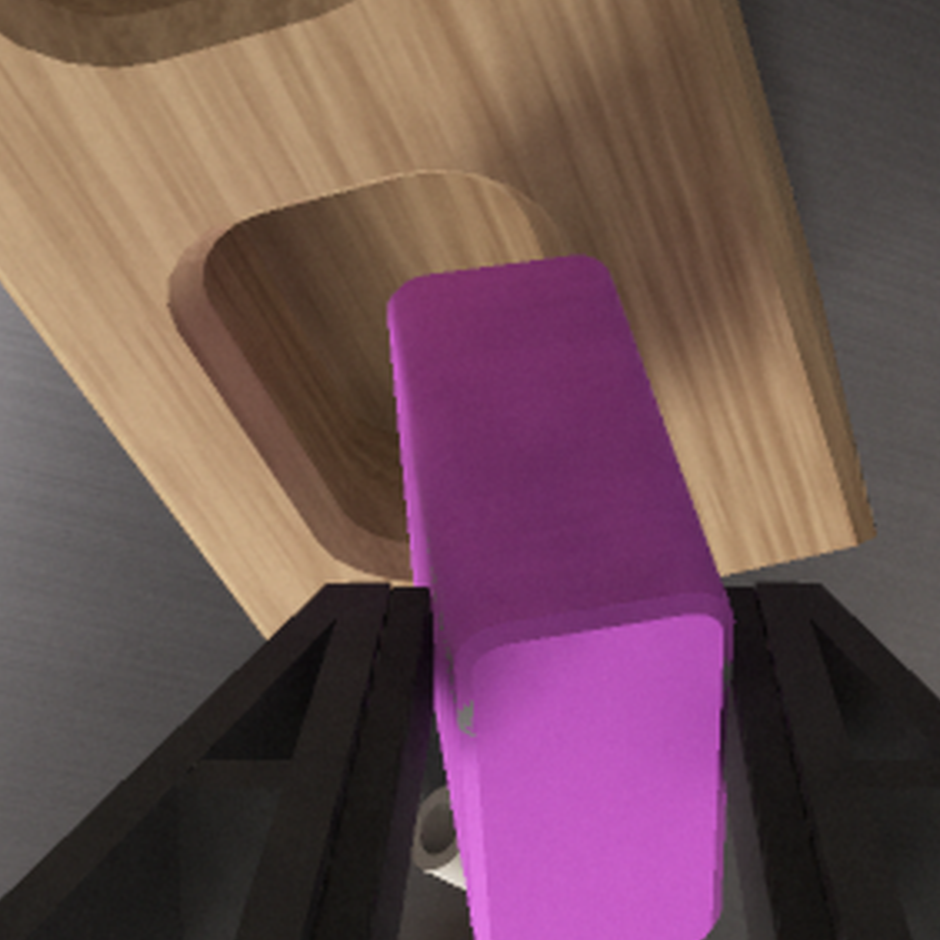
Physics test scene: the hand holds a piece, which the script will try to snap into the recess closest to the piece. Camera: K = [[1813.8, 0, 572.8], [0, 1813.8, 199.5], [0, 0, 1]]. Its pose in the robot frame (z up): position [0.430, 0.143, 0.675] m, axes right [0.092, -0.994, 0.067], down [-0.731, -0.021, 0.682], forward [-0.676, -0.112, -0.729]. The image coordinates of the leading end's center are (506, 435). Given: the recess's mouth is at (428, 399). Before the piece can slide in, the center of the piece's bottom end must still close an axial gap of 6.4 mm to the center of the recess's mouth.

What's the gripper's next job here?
Tilt the piece's rear end 7.3° to the left and 8.8° away from the viewer, pivoting on its leading end. Roll it 16.2° anticlockwise, as seen from its rear end. Shift the piece 5 mm to the left and 4 mm away from the viewer. Then push it straight in.

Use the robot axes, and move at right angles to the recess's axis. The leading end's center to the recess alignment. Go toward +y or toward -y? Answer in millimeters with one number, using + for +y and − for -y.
5

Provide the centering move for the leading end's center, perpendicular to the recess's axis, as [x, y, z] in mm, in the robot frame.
[-4.1, 4.7, 0.0]

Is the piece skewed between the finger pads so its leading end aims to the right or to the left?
left

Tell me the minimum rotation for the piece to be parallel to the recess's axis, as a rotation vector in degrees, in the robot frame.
[-7, -9, 0]

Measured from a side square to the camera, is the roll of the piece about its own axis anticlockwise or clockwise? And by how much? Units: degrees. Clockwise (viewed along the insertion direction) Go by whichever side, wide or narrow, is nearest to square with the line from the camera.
clockwise, 8.3°
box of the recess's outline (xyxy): [166, 172, 649, 580]
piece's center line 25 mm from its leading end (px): (586, 753)
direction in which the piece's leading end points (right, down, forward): [-0.20, -0.55, 0.81]
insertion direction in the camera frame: [-0.07, -0.68, 0.73]
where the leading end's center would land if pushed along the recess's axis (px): (502, 359)
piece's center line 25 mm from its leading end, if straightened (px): (525, 802)
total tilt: 11.4°
